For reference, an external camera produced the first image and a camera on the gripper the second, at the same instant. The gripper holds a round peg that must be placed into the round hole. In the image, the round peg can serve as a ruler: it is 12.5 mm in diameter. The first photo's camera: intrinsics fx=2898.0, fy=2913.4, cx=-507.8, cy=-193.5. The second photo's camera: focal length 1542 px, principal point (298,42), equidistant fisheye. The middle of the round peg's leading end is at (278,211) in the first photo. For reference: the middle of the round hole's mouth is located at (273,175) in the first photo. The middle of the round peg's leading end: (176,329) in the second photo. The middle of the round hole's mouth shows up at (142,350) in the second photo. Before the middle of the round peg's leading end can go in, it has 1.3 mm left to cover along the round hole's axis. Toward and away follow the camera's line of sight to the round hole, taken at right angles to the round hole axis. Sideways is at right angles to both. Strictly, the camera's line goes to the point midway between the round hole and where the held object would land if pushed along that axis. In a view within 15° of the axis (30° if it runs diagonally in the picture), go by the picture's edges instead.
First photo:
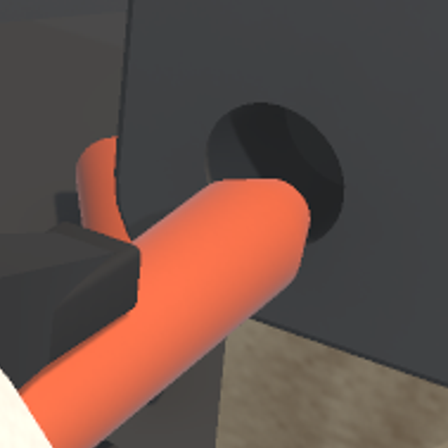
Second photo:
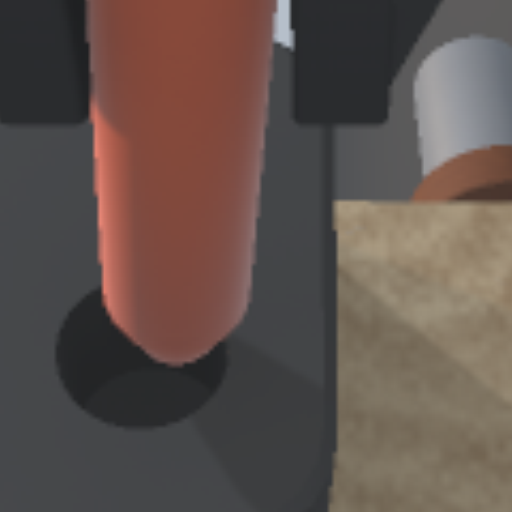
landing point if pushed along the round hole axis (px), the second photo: (176,336)
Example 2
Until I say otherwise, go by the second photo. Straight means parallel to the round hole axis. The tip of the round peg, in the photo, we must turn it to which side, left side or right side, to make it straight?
right
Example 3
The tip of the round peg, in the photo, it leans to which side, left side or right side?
left
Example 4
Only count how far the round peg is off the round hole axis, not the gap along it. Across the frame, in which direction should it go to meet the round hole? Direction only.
left
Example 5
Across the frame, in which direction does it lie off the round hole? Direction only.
right
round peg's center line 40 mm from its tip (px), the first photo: (76,370)
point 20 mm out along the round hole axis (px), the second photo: (127,229)
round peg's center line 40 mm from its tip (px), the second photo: (180,43)
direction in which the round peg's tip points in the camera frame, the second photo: [-0.07, 0.63, 0.77]
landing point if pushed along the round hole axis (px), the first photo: (284,206)
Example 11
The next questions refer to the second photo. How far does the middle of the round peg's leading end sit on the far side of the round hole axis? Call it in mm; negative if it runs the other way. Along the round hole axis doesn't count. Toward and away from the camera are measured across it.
1
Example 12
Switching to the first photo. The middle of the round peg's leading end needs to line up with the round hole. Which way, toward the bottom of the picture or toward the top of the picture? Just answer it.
up
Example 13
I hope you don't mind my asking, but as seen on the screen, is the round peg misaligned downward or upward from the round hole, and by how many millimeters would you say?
Downward, 3 mm
